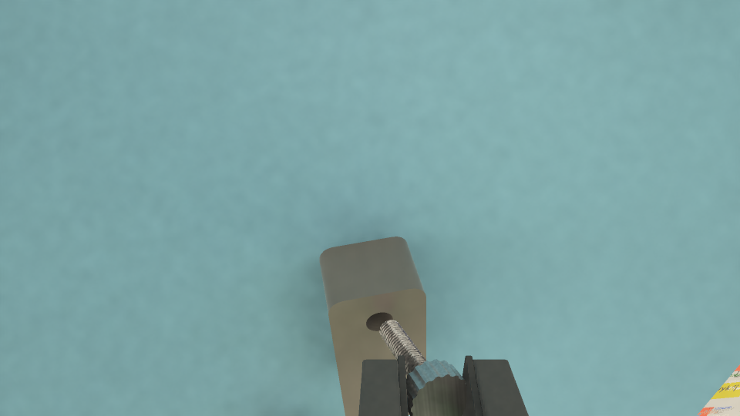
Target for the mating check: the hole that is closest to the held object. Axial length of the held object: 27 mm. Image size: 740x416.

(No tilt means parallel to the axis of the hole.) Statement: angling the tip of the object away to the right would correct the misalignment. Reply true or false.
true
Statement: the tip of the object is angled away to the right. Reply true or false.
false
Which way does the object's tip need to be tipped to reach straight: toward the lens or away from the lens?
Toward the lens, by 16°.
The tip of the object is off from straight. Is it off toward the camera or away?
away
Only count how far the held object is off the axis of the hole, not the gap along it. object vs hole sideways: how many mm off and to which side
2 mm, right
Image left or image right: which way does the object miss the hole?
Image right
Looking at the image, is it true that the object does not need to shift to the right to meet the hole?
Yes
